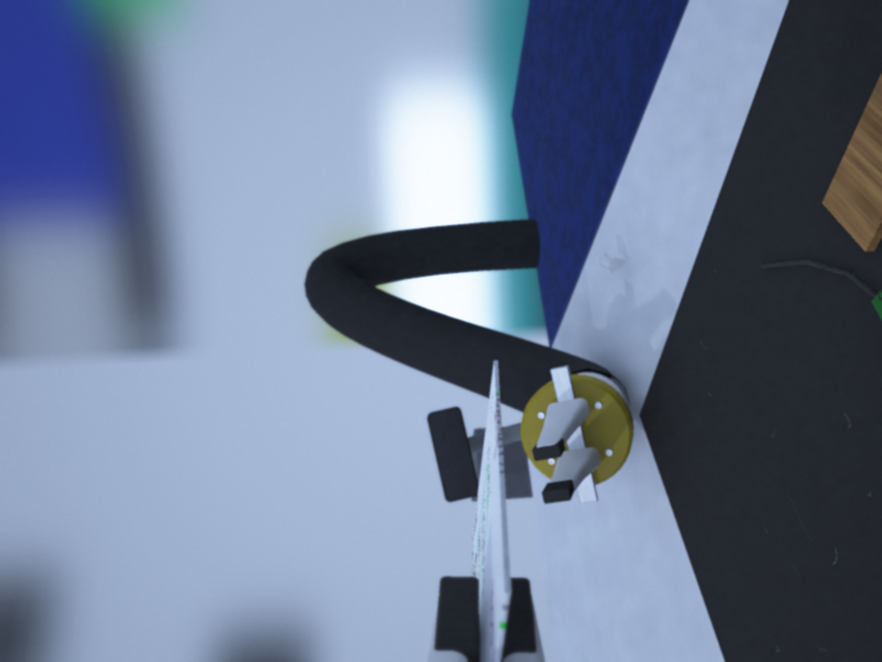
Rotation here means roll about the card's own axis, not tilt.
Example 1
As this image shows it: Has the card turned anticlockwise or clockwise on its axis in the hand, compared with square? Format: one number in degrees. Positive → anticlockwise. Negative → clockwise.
-6
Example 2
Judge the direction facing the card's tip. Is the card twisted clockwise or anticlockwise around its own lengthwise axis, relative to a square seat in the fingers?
Anticlockwise
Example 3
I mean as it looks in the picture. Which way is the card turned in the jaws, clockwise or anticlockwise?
Clockwise
